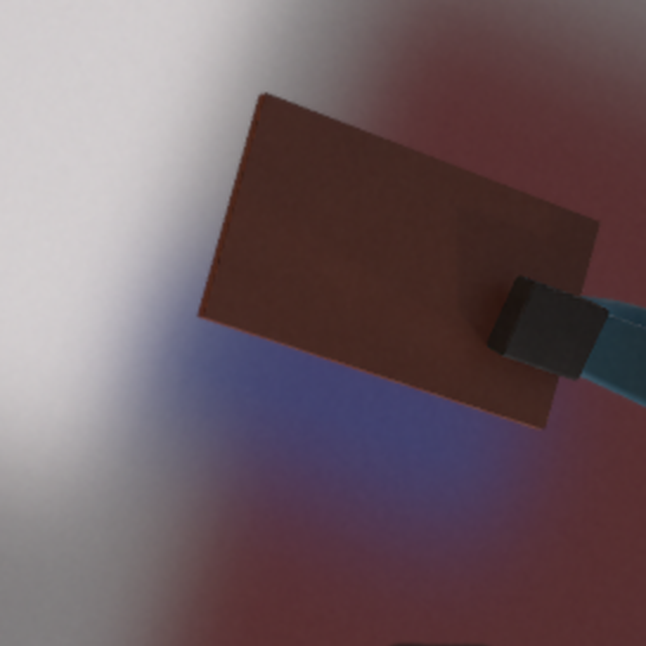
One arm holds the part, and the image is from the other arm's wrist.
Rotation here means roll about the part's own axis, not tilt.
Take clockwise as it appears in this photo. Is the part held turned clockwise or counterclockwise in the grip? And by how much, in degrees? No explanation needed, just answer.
counterclockwise, 17°
